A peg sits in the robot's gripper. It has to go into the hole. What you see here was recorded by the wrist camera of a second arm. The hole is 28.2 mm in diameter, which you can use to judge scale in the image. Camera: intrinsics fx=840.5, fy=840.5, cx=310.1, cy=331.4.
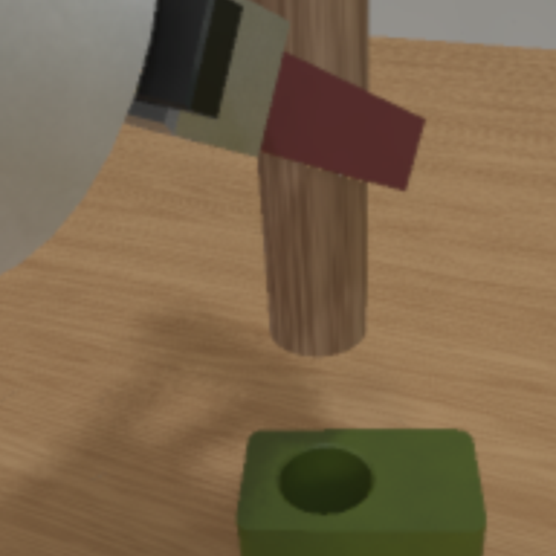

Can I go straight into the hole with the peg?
Yes. It's lined up and straight, so slide it straight in.
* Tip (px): (318, 327)
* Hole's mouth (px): (325, 477)
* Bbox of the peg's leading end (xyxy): [270, 301, 366, 356]
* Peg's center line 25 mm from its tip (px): (315, 244)
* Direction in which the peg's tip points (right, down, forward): [0.03, 0.81, 0.58]
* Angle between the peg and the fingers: 60°
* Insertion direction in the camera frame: [0.04, 0.82, 0.57]
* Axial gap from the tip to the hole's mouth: 55.1 mm
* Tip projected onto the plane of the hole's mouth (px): (324, 478)
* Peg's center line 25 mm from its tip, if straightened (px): (314, 244)
